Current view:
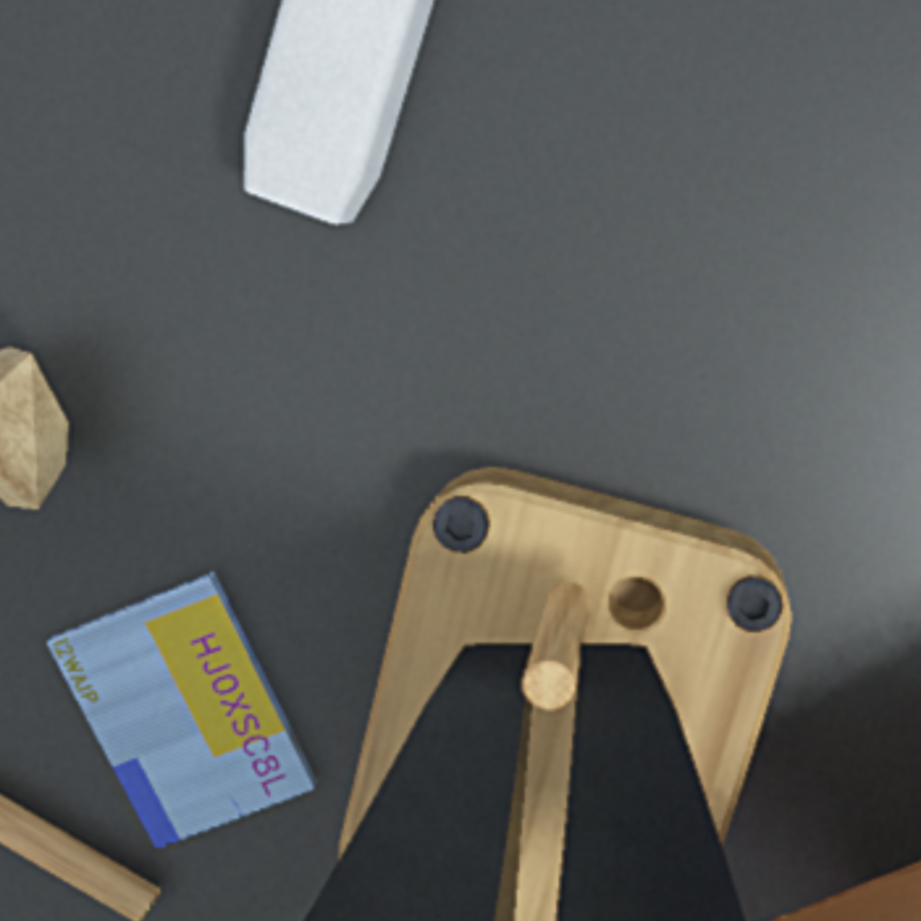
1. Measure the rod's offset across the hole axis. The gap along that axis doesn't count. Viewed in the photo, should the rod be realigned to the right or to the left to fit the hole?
Right
